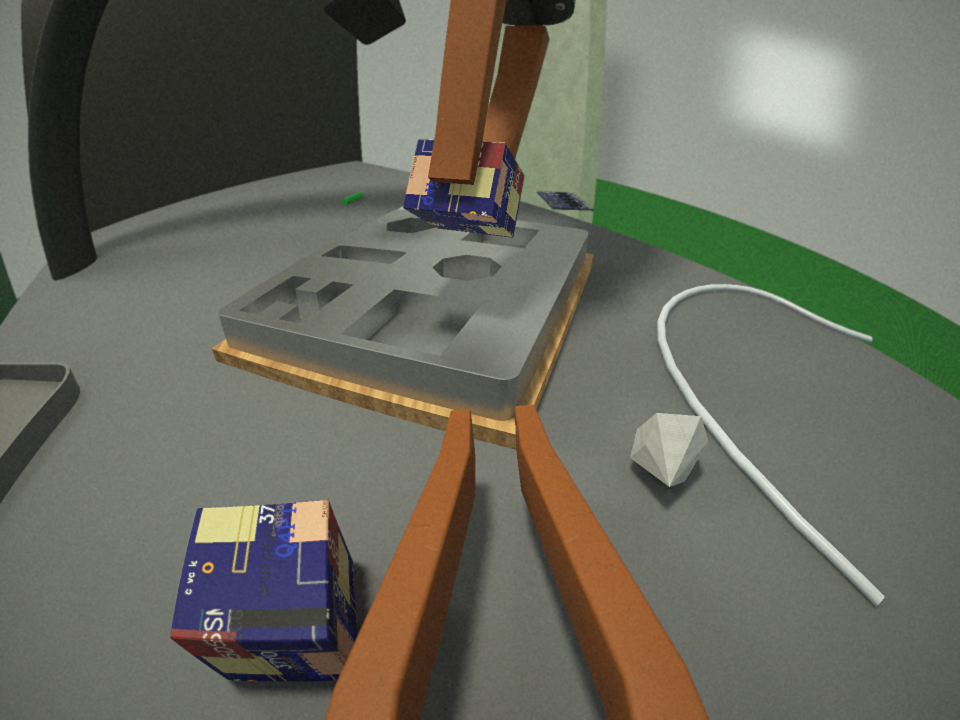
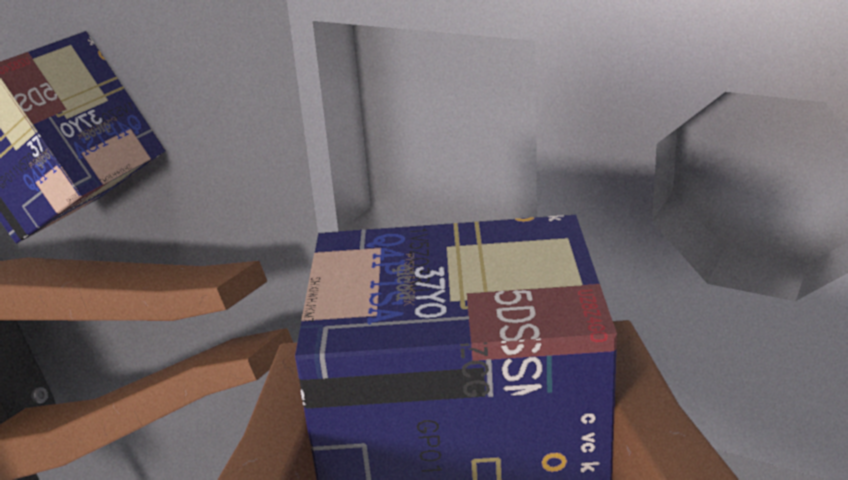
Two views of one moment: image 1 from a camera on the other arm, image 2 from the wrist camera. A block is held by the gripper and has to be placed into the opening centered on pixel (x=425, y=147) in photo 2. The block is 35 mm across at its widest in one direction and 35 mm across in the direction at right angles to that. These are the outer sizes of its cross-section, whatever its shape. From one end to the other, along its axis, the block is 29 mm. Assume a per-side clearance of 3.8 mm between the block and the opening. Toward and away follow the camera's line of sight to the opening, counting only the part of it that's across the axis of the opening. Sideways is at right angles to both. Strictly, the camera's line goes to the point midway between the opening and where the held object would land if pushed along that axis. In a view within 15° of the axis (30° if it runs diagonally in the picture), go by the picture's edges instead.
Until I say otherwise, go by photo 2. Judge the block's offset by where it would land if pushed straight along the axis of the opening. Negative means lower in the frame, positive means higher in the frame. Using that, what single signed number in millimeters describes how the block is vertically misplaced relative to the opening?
-24.3 mm

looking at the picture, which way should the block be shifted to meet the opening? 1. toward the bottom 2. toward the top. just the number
2

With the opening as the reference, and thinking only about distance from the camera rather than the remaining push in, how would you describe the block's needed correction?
Further from the camera

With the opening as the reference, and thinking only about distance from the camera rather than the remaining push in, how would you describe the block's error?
Closer to the camera than the target

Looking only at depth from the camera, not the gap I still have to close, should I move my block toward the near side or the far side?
Toward the far side.

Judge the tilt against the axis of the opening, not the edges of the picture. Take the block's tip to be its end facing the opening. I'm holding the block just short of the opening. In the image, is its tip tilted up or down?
Up

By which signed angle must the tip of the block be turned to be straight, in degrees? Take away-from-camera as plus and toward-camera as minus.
-21°

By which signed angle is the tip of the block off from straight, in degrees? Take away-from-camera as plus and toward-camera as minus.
+21°

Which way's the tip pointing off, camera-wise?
Away from the camera.
